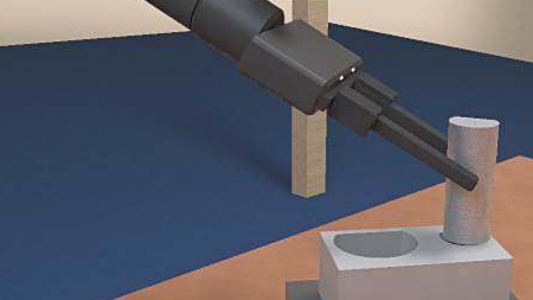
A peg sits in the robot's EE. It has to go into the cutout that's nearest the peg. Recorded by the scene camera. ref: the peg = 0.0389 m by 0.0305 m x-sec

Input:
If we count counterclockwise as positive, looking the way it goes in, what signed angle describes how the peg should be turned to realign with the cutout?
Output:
27.1°

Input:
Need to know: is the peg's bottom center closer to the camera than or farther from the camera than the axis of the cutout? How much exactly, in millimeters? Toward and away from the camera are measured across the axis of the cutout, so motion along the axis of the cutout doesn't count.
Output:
Unclear from this view: somewhere between 10.0 mm closer and 2.0 mm farther. I'd look again from closer, or from another side.

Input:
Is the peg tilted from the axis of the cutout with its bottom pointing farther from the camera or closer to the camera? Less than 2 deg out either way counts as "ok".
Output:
ok

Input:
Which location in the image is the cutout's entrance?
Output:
(462,236)

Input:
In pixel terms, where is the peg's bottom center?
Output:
(466,235)

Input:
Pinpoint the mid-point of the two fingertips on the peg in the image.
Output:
(479,176)

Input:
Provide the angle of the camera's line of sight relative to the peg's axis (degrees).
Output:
69.1 deg

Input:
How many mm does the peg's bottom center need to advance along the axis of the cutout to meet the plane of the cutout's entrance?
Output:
2.4 mm

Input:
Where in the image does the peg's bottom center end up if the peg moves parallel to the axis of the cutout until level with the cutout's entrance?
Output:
(466,238)

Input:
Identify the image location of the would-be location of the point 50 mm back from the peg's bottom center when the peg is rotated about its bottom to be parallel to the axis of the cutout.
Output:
(471,177)
